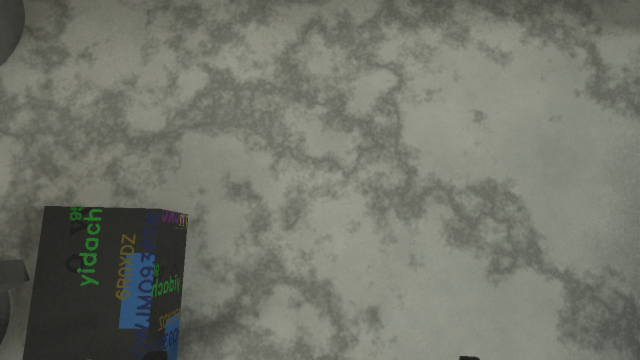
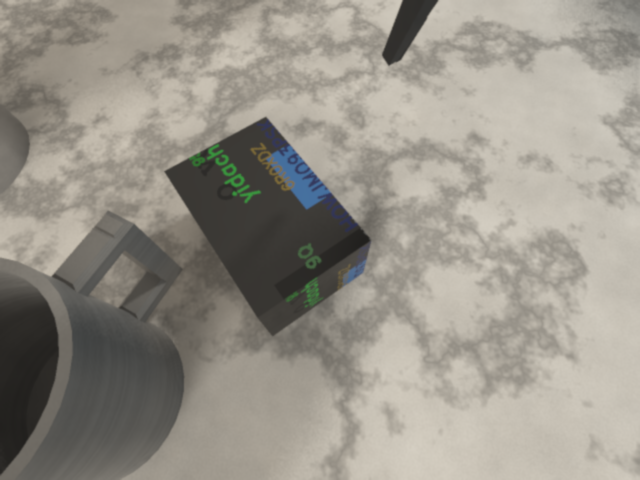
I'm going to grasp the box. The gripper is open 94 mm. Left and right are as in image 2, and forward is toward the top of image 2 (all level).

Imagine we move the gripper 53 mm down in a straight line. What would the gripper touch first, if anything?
Nothing
